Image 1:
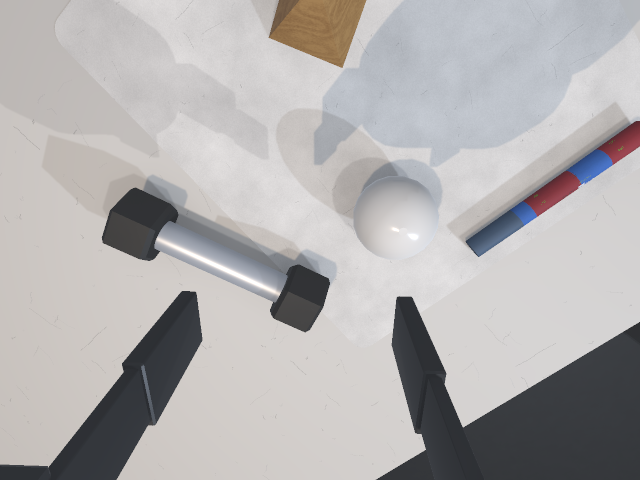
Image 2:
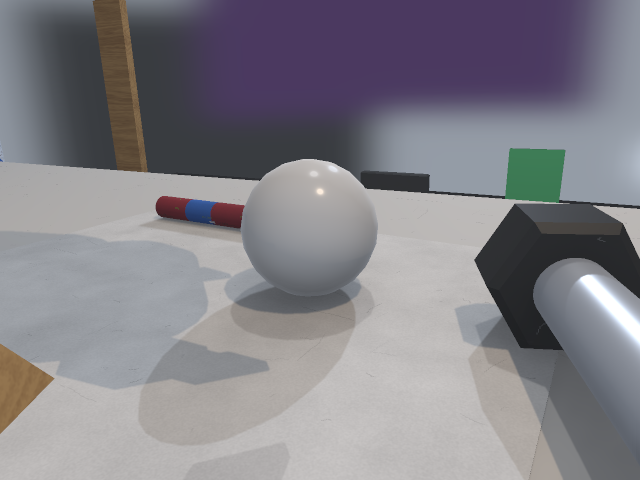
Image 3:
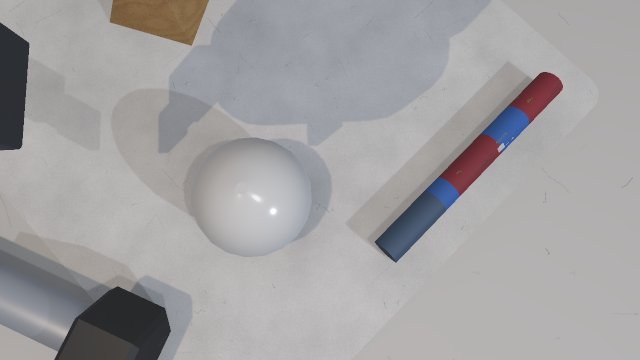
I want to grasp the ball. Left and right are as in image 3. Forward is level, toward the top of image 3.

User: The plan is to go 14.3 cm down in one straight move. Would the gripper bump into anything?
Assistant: Yes
